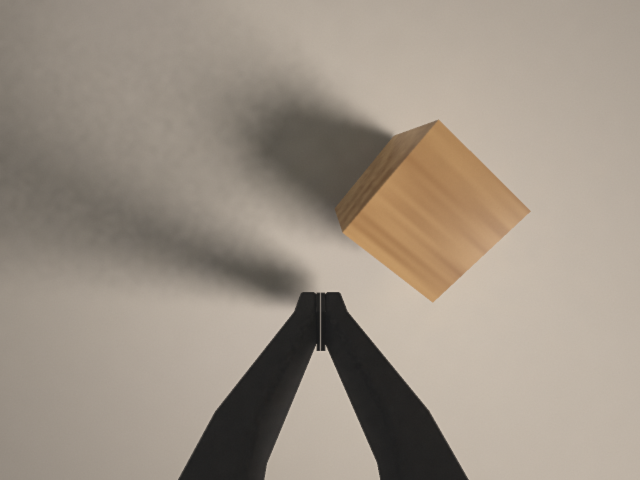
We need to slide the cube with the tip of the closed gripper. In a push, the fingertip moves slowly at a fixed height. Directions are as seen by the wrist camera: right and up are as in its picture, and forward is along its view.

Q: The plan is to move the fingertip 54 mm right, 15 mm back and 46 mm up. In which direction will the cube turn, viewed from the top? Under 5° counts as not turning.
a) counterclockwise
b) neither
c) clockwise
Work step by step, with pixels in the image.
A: The push goes from (320, 310) to (430, 226).
In the image, it goes mostly right.
The center of mass is at (411, 209). Projected to the push's height, it's at (403, 205).
The push's line passes below the center of mass.
Pushing right, below the center of mass, turns it counterclockwise.
Answer: a

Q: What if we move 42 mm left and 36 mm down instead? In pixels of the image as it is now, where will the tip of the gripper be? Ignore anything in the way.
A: (245, 375)
